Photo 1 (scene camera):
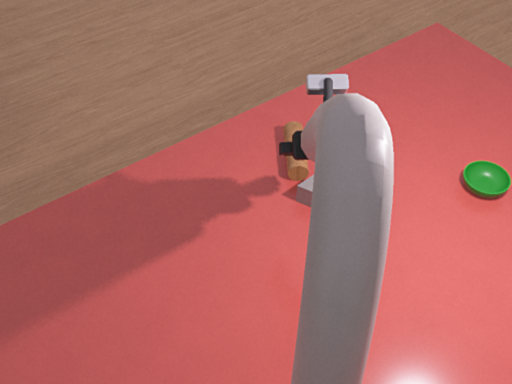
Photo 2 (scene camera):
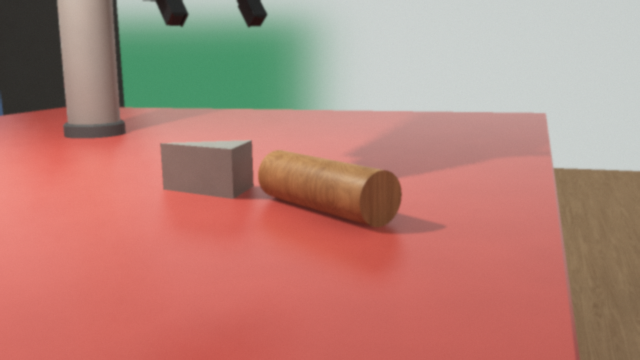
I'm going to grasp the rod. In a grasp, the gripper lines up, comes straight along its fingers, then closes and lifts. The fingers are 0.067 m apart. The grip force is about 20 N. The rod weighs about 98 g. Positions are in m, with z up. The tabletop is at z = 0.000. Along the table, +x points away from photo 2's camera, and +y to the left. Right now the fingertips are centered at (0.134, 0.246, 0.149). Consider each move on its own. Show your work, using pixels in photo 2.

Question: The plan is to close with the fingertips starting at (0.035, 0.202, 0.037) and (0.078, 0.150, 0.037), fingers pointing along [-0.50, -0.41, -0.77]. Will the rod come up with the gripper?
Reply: Open fingertips: (264, 163) and (329, 153)
Their height above the table: 0.037 m
Way in: clear.
The fingers overlap it by 0.011 m from their tips.
They meet a corner or a slope.
That's too steep for friction to hold.
Answer: No.

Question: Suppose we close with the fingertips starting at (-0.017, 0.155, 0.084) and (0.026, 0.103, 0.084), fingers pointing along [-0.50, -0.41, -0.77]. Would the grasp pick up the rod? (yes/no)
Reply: Open fingertips: (324, 107) and (393, 101)
Their height above the table: 0.084 m
Way in: clear.
Between the pads: nothing. They close 0.061 m to the side of it.
Answer: no

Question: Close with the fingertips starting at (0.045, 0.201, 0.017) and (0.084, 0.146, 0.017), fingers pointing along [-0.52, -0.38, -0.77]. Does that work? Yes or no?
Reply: Open fingertips: (267, 186) and (334, 176)
Their height above the table: 0.017 m
Way in: clear.
The fingers overlap it by 0.035 m from their tips.
Width at the pads: 0.039 m
Once gripped, the pads press on it head-on.
Weight: about 98 g
Center of mass: (324, 184)
The pads can hold that.
Answer: Yes
